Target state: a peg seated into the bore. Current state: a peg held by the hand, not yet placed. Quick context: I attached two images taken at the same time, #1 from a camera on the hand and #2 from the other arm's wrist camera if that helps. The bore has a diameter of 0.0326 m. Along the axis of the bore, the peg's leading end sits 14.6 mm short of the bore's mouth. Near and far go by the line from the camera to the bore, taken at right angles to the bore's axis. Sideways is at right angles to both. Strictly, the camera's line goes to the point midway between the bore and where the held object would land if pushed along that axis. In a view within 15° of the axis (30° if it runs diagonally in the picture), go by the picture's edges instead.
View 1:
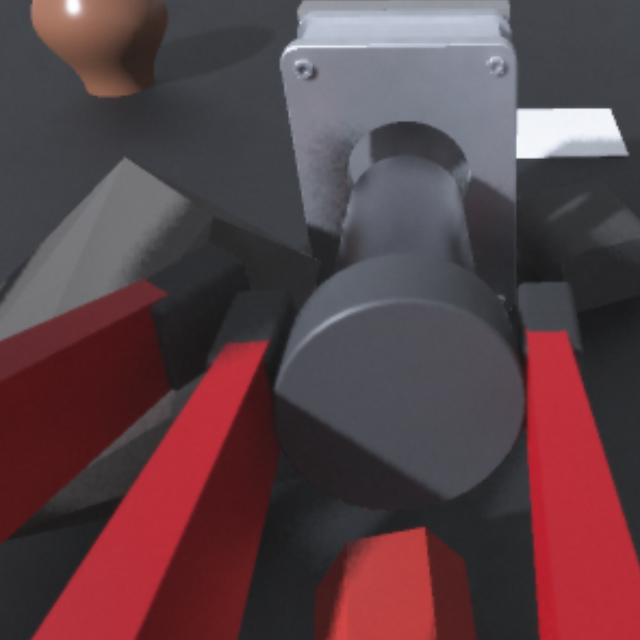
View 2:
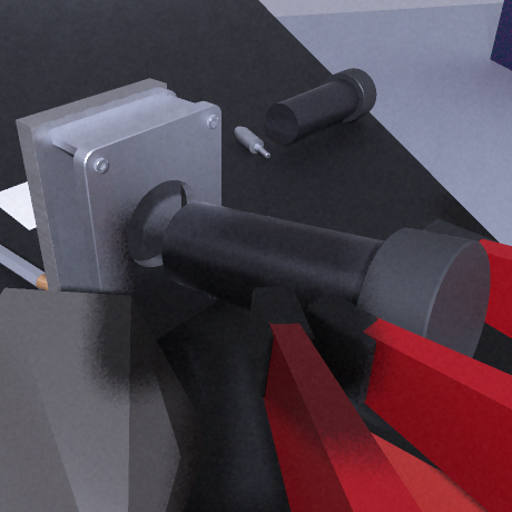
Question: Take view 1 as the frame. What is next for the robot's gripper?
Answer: Swing the peg's rear end 11° away from the camera, pivoting on its leading end. Then guide it straight in.
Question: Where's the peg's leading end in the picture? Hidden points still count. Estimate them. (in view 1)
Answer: (406, 208)
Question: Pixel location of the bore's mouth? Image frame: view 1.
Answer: (408, 176)
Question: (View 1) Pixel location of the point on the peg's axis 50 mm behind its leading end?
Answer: (405, 300)
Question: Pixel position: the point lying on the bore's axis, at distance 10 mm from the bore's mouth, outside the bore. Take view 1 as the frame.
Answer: (407, 195)
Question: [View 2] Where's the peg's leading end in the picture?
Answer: (193, 243)
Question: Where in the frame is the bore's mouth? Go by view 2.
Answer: (164, 224)
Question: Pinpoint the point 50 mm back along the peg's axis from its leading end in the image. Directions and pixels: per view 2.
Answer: (324, 281)
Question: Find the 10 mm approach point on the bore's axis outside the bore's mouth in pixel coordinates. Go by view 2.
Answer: (183, 235)
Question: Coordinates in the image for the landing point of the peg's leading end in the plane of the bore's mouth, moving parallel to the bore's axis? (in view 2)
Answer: (164, 227)
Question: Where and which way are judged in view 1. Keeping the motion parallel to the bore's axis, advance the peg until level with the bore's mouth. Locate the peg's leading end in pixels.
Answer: (409, 180)
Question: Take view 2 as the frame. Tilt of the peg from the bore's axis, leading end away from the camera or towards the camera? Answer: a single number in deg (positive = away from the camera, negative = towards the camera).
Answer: +5
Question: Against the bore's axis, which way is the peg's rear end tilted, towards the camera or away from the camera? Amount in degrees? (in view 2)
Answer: Towards, 5°
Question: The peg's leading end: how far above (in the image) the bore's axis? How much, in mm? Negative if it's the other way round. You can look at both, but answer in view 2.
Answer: -1
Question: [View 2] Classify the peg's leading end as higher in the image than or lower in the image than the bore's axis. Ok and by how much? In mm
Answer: Lower, 1 mm
